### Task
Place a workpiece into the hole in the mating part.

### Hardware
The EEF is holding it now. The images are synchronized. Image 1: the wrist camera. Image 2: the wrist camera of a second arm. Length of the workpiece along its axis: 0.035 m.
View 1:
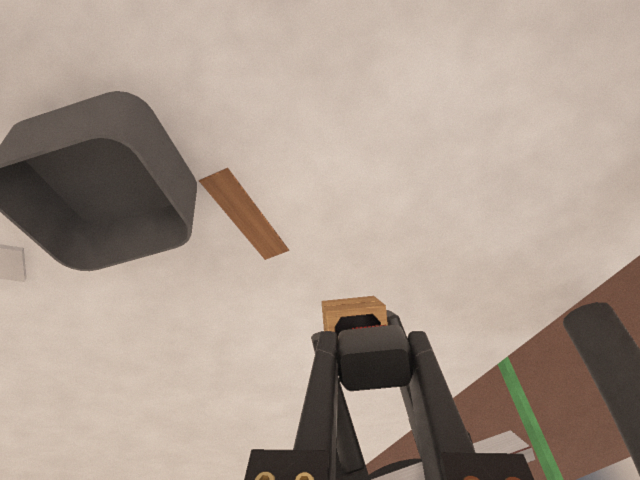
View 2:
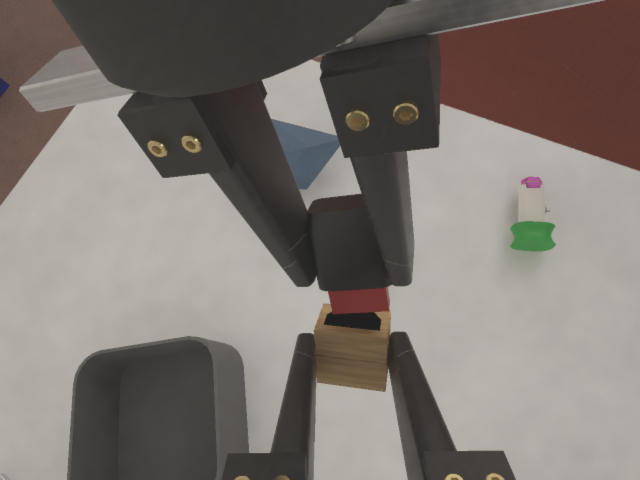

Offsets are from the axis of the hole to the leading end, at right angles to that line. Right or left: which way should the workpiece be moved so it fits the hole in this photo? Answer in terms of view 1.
left
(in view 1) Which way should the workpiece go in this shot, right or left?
It should go left.
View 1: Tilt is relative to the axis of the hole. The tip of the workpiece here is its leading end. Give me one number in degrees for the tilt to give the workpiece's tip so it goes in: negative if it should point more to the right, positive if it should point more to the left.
+9°
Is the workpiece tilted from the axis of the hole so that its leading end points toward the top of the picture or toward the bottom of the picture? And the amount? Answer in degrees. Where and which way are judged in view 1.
1 degree up
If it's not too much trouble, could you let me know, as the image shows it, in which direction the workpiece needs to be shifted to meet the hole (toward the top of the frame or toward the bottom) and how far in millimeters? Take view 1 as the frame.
Toward the top of the frame, 2.1 mm
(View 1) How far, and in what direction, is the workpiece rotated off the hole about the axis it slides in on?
2 degrees counterclockwise
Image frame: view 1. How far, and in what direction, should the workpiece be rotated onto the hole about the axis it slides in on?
2 degrees clockwise
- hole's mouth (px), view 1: (357, 327)
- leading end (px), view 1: (370, 337)
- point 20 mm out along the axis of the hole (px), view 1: (367, 341)
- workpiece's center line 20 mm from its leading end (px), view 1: (373, 354)
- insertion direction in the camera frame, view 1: [-0.08, -0.04, 1.00]
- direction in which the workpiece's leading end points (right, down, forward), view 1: [0.07, -0.05, 1.00]
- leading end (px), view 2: (362, 304)
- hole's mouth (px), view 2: (353, 318)
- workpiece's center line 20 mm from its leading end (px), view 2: (351, 248)
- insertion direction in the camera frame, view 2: [0.04, 0.89, 0.46]
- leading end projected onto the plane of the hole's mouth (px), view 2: (362, 324)
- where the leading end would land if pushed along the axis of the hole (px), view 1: (366, 332)
